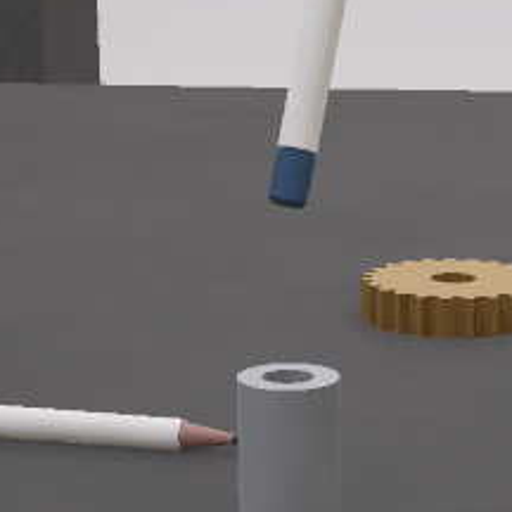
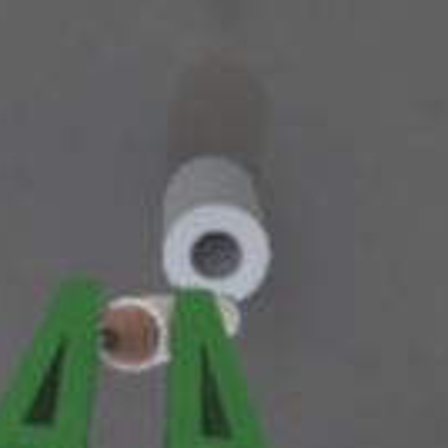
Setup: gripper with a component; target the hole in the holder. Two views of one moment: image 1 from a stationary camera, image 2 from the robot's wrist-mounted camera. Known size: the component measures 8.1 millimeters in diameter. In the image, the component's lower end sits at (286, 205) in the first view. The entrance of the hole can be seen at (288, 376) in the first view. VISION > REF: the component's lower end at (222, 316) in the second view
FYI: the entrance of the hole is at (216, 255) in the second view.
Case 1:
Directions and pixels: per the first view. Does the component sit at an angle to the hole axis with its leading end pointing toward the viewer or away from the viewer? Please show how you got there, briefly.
If it were straight, the component would be seen about 79° from end-on
It's seen about 96° from end-on
Its tail end leans 96 - 79 = 17° away from the viewer, so its leading end points toward the viewer
Answer: Toward
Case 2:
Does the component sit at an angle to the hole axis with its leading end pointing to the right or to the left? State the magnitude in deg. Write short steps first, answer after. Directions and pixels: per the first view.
Leading end at (286, 205)
30 mm back along its center line: (313, 62)
If it were straight, that would be at (284, 58)
The difference has a component of 29.5 px to the right
At about 4.95 px/mm, that's 29.5 / 4.95 = 6.0 mm
Its tail end leans asin(6.0 / 30) = 12° that way, so its leading end points to the left
Answer: Left, 12°
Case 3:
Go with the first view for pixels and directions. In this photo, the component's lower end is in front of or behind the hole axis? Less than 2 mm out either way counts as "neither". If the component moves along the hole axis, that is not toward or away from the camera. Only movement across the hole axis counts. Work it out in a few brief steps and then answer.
The first view: leading end at (286, 205), hole at (288, 376)
The second view: leading end at (222, 316), hole at (216, 255)
Let g be the gap along the axis, d the offset away from the first view's camera, and s the offset to the right in the first view
s ≈ 0.0 mm
In the first view it looks 35.2 mm out along the axis: 0.96 g + 0.27 d = 35.2
In the second view it looks 0.1 mm across the axis (right is positive): -0.79 d + 0.61 s = 0.1
Solving: g = 36.7 mm, d = -0.1 mm
Answer: neither
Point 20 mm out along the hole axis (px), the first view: (287, 283)
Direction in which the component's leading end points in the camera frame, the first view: [-0.18, 0.98, -0.03]
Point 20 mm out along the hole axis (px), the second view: (219, 286)
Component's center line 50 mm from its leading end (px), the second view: (186, 323)
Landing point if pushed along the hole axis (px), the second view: (216, 255)
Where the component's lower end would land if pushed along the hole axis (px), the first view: (288, 376)
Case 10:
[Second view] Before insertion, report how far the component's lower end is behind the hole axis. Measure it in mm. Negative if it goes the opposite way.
0.0
